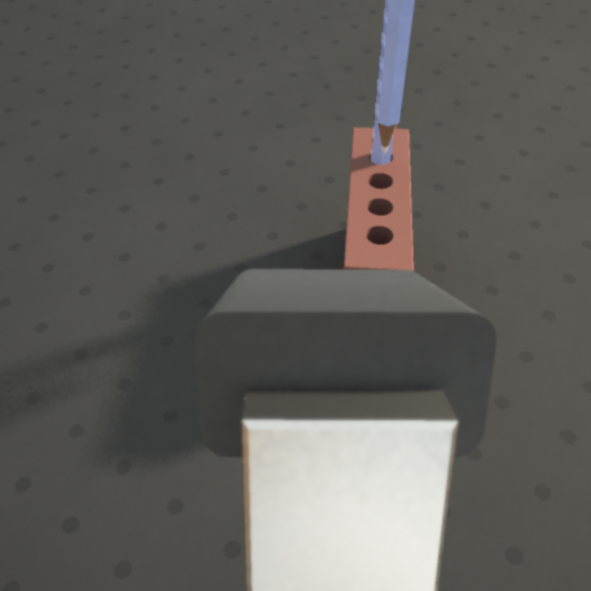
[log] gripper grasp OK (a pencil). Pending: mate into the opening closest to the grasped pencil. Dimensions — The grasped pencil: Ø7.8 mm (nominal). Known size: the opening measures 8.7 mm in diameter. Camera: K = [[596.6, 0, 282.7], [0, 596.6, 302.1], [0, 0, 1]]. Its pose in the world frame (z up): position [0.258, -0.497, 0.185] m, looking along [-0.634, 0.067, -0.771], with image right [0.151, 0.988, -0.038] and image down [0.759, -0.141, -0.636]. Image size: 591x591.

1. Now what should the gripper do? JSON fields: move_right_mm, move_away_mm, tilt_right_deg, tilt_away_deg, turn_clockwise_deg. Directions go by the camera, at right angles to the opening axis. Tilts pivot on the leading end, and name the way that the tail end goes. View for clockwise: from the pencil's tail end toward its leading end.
{"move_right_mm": -0.2, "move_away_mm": -0.1, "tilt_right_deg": 0, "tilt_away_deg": 0, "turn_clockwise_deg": 0}
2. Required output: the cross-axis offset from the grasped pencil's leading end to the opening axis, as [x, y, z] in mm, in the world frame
[0.0, -0.3, 0.0]
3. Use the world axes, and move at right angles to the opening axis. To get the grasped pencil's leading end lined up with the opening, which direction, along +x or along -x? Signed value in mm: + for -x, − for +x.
0
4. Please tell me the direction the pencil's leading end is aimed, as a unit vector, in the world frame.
[0.00, 0.00, -1.00]
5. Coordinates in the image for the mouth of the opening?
[380, 180]
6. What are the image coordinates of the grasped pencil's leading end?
[384, 153]
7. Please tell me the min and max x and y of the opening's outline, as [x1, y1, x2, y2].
[367, 172, 393, 189]
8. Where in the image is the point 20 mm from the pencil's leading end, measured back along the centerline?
[390, 98]
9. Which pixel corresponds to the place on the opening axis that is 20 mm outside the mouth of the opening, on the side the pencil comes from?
[386, 131]
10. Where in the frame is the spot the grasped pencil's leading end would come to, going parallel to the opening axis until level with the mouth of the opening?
[381, 180]
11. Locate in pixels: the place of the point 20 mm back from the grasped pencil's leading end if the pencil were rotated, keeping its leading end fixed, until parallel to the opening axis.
[390, 98]
